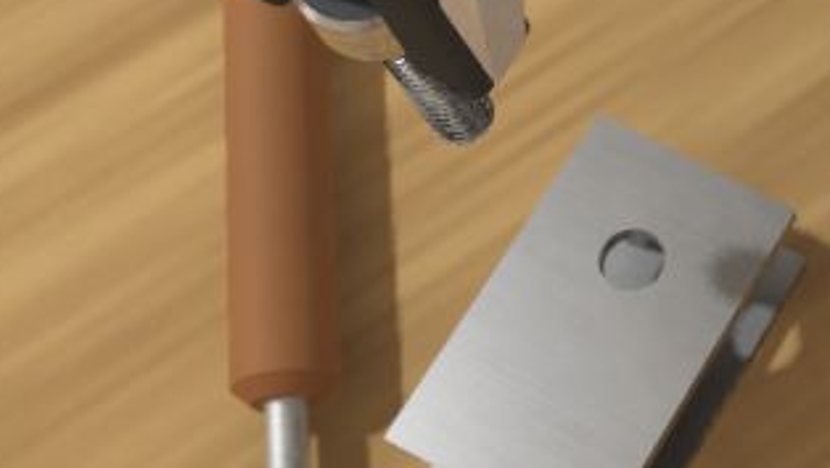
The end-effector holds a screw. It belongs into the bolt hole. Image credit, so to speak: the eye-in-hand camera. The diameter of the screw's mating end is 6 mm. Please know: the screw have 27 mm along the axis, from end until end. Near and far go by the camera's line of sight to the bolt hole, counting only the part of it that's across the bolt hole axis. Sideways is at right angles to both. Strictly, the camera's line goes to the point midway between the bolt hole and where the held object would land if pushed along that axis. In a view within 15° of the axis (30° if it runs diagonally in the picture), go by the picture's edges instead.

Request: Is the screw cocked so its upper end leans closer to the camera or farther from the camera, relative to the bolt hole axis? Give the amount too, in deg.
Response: farther, 1°
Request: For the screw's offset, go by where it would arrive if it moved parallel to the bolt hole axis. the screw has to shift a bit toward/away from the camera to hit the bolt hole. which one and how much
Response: toward, 10 mm
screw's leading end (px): (463, 116)
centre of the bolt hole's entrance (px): (632, 259)
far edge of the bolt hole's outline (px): (616, 233)
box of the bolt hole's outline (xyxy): [599, 229, 665, 291]
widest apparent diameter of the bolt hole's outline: 67 px
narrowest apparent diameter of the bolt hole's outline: 61 px
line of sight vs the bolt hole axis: 23°
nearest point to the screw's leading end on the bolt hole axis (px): (580, 162)
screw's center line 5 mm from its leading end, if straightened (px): (447, 92)
